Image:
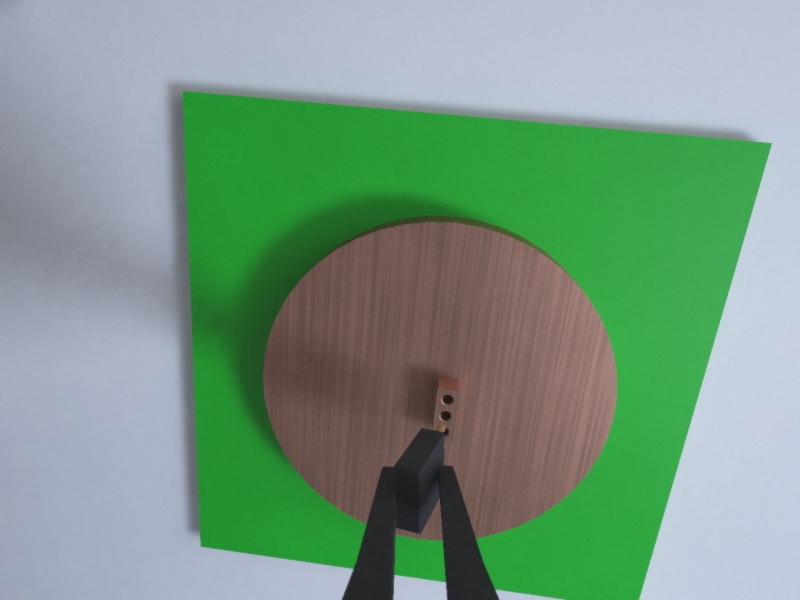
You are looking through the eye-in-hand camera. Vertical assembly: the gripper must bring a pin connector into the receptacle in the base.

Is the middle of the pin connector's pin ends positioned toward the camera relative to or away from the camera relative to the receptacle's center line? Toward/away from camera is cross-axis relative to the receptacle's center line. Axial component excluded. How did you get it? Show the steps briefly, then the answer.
Tip at (442, 444), receptacle at (445, 416)
Gap along the axis ≈ 7.5 mm
Pushed straight in, it lands at (442, 429)
Its miss has a component of 13.1 px away from the camera
Scale that way ≈ 3.17 px/mm
Offset = 13.1 / 3.17 = 4.1 mm
Answer: Away
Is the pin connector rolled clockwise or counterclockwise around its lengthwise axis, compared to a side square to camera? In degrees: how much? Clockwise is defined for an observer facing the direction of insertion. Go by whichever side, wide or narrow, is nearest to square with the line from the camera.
Counterclockwise, 27 degrees
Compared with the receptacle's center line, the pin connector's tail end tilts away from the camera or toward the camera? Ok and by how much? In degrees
Toward, 2 degrees
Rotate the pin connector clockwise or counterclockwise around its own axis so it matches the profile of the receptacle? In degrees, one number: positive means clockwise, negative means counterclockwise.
7
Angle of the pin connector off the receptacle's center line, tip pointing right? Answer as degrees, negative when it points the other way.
16
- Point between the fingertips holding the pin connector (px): (417, 471)
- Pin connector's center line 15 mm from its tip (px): (423, 474)
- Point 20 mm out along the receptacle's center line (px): (444, 458)
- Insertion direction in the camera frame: [0.10, -0.31, 0.95]
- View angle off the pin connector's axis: 34 degrees
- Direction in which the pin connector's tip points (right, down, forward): [0.37, -0.25, 0.89]
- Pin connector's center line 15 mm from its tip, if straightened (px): (440, 479)
